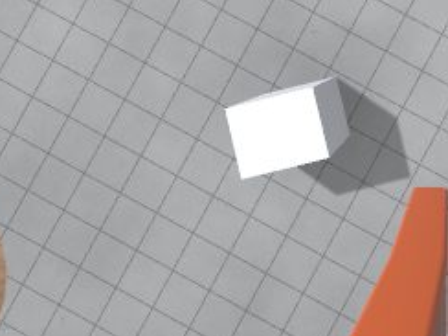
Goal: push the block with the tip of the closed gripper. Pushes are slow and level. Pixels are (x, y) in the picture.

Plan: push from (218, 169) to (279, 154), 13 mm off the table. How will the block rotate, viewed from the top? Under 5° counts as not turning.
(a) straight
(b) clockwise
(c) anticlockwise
c
